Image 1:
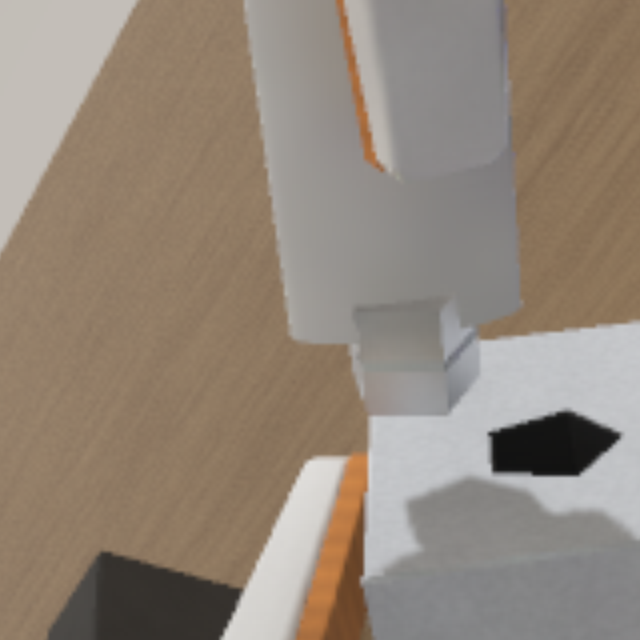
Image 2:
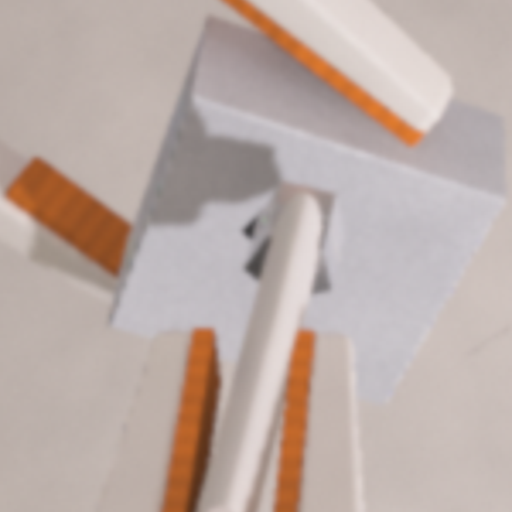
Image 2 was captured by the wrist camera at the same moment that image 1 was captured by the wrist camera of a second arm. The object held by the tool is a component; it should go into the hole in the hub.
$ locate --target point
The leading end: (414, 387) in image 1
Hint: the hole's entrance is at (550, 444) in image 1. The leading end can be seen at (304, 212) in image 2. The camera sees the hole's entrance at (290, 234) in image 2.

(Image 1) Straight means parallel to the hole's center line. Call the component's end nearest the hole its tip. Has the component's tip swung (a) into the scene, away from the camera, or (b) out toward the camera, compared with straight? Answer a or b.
a
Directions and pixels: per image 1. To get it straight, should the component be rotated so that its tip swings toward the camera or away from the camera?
Toward the camera
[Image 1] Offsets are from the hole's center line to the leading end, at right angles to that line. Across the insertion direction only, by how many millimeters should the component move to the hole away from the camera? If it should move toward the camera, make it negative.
+1 mm
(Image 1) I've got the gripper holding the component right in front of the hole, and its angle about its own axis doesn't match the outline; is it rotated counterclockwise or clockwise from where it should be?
It's rotated 10.5° counterclockwise from where it should be.
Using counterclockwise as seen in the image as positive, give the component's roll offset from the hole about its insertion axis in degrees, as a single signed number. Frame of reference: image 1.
10.5
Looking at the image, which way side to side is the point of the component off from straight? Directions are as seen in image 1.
Left
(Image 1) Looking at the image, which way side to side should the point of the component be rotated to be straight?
Right
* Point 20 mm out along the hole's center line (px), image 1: (518, 209)
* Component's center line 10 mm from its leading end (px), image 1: (403, 271)
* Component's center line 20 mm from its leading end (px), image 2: (269, 346)
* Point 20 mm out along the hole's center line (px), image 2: (276, 356)
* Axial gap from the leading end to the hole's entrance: 7 mm
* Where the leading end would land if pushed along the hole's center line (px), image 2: (308, 172)
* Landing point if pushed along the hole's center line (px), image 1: (429, 467)
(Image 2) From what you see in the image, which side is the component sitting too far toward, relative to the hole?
The right
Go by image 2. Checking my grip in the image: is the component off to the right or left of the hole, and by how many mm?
Right, 1 mm
